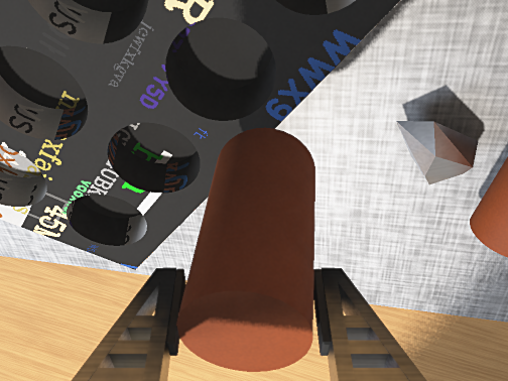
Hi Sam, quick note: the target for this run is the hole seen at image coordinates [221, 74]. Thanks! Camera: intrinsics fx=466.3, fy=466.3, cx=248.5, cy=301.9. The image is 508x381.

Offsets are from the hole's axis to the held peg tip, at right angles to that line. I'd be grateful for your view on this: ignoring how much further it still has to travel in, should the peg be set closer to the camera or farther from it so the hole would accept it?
closer
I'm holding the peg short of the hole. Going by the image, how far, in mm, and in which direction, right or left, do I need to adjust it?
12.3 mm, left
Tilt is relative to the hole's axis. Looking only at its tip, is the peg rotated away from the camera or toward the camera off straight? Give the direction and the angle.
Away from the camera, 9°
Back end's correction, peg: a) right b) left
a
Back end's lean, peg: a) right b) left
b
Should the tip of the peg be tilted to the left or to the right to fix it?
The tip should be tilted to the left.
